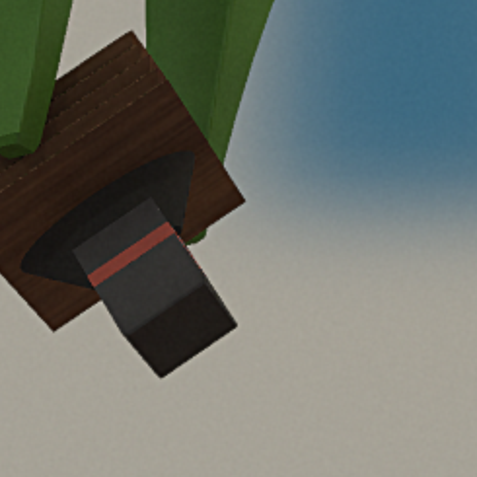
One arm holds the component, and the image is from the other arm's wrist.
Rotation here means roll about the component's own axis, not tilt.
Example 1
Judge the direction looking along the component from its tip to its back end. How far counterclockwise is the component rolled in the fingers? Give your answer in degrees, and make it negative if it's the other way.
-16.5
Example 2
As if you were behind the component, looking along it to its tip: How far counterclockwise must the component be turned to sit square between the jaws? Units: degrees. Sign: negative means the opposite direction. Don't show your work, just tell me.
-16.5
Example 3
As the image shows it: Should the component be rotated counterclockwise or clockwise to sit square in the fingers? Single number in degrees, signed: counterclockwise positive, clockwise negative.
16.5
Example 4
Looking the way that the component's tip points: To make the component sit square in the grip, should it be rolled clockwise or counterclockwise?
clockwise
